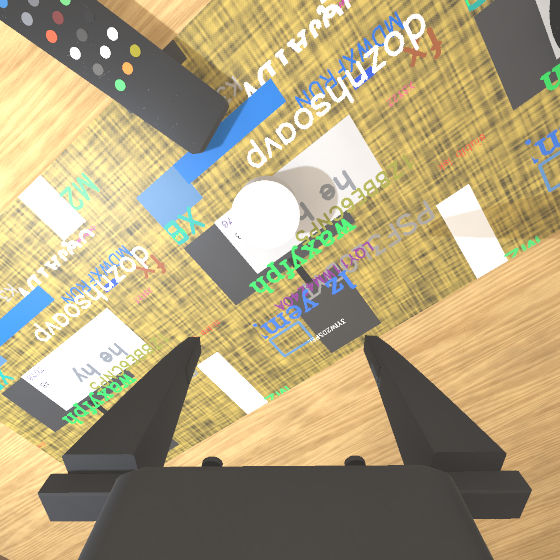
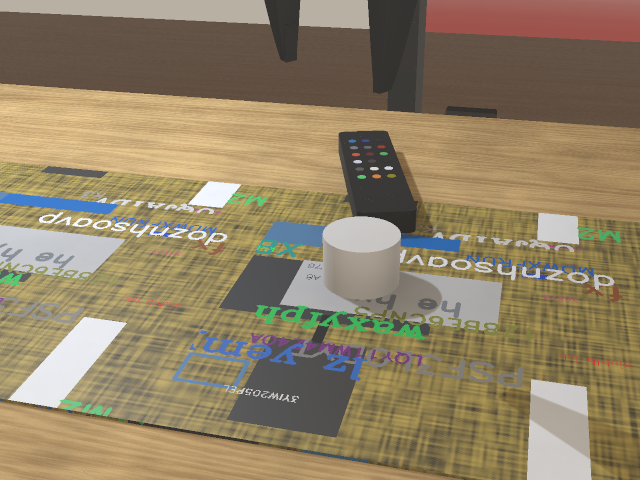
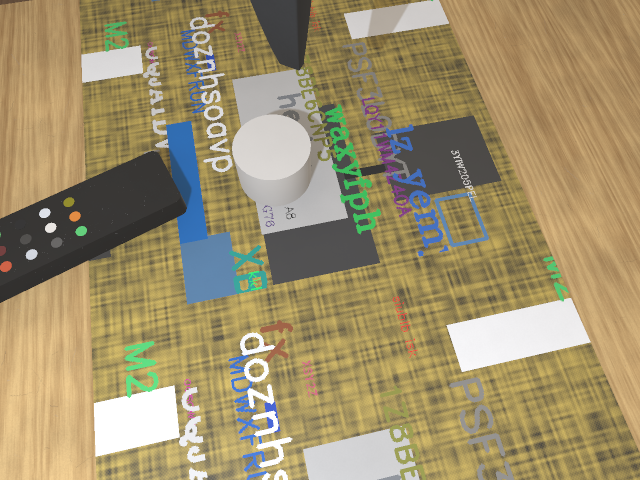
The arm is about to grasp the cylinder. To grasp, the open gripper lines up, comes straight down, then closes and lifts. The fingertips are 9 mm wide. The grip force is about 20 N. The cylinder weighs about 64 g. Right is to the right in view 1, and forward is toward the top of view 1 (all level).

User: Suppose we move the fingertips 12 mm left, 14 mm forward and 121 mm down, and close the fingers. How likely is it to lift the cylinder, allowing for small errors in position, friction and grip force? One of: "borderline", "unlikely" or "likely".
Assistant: borderline

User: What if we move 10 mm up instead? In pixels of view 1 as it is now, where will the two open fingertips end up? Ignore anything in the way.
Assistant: (195, 357) and (369, 356)

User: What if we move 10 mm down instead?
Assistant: (205, 331) and (359, 330)
